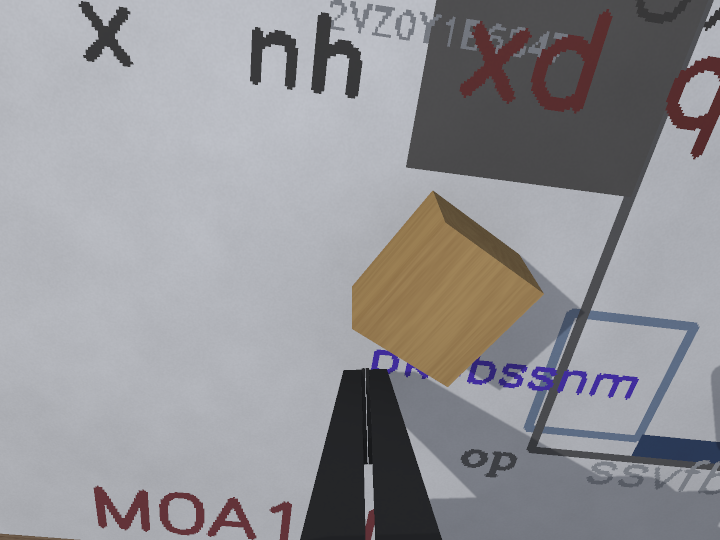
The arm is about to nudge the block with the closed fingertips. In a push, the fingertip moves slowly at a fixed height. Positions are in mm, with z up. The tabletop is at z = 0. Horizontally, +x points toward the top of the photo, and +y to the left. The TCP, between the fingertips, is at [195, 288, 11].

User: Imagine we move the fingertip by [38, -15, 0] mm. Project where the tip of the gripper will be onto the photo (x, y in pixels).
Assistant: [414, 284]

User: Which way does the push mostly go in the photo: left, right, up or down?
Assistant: up

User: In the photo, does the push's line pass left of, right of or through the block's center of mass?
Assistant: Left of it

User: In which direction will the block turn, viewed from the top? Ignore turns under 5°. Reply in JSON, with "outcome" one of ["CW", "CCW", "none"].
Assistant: {"outcome": "CW"}
